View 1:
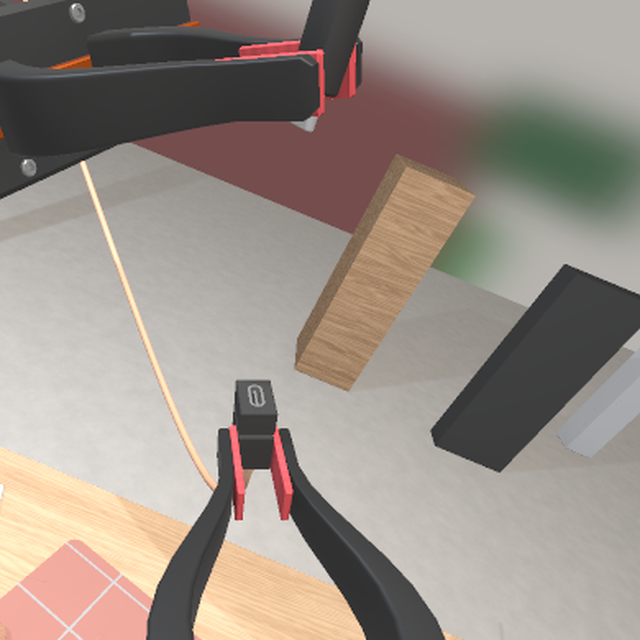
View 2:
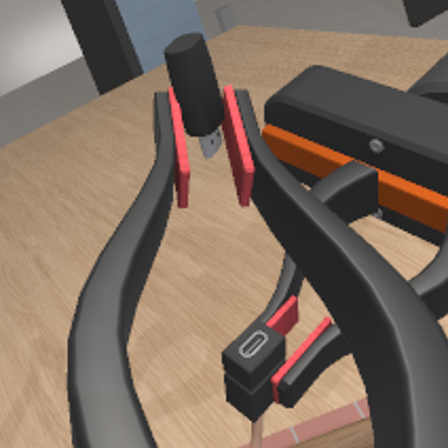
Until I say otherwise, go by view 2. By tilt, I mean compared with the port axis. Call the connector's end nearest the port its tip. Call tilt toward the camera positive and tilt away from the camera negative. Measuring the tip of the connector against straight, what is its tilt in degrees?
+7.5°

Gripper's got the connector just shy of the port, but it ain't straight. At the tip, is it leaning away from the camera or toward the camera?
Toward

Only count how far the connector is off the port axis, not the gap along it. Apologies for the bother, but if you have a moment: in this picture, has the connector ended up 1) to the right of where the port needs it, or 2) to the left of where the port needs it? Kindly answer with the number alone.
2

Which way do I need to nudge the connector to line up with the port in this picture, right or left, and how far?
Right, 6 mm

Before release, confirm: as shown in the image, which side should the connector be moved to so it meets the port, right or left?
Right

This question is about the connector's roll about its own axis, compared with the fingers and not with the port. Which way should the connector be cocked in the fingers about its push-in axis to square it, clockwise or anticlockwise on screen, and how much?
anticlockwise, 32.1°

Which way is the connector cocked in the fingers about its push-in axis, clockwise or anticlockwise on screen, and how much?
clockwise, 32.1°

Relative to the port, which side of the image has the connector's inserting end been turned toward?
Right

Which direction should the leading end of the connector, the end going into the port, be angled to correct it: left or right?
left

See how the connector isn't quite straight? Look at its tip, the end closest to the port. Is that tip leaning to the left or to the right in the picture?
Right

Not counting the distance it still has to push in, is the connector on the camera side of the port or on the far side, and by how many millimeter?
On the camera side, 1 mm.

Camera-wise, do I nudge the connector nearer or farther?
farther

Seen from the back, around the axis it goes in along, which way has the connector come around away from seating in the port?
Counterclockwise

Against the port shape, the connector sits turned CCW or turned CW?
CCW

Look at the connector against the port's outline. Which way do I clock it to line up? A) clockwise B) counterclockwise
A
